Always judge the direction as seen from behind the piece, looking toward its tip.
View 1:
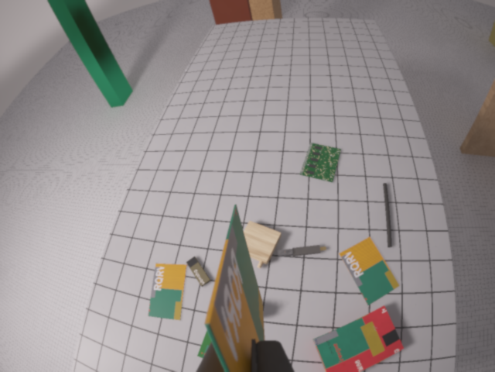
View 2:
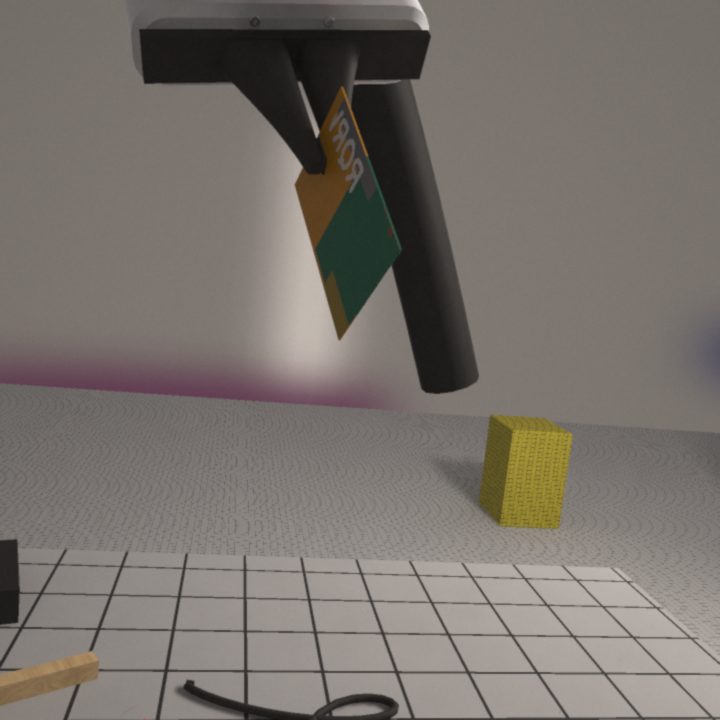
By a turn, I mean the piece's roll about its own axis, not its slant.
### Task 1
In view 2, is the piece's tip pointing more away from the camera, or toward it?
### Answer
toward

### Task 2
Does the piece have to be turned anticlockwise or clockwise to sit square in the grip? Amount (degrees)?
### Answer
clockwise, 14.5°

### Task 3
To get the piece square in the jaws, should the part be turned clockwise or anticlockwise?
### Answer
clockwise
